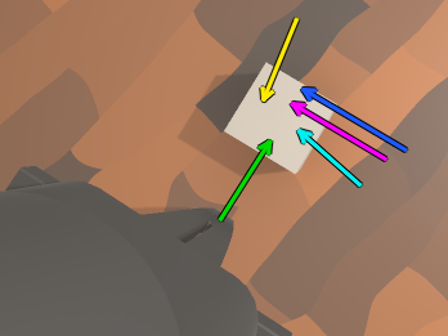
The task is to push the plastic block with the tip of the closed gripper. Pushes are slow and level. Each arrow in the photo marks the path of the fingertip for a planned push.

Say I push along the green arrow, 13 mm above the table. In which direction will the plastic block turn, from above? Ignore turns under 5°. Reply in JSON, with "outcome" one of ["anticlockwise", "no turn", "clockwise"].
{"outcome": "no turn"}
